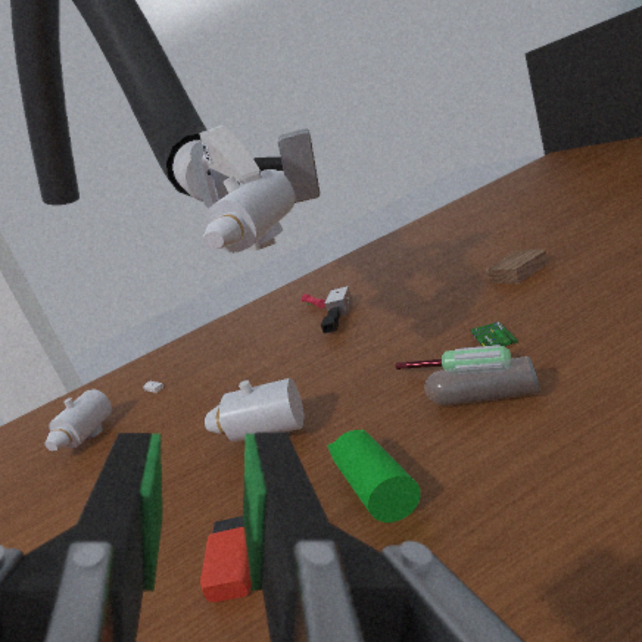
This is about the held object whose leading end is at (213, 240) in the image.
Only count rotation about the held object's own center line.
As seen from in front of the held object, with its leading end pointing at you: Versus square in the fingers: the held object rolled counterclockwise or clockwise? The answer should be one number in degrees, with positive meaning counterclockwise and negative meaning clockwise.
19
